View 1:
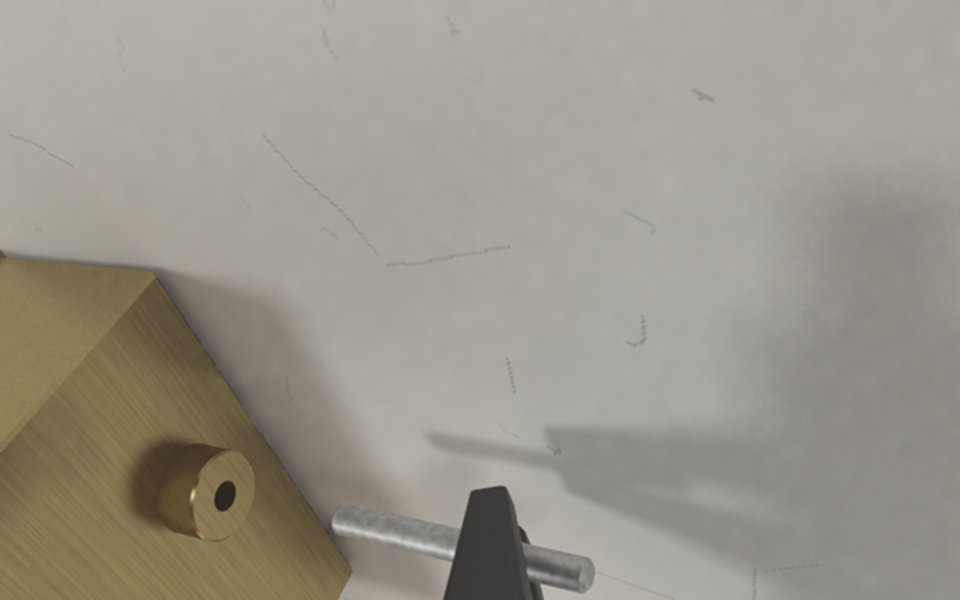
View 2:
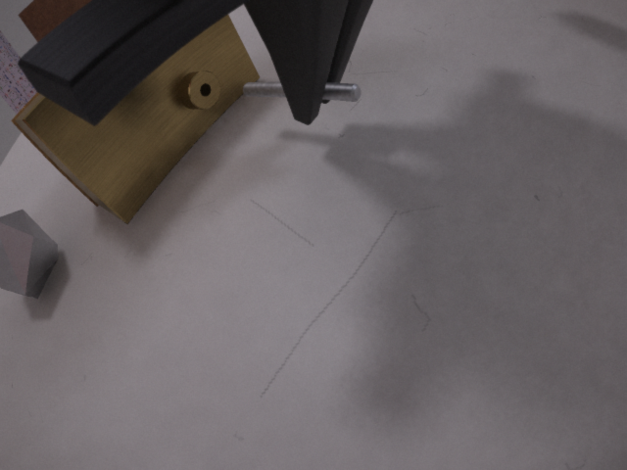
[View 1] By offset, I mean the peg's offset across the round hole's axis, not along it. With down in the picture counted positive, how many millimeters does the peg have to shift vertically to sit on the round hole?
1 mm
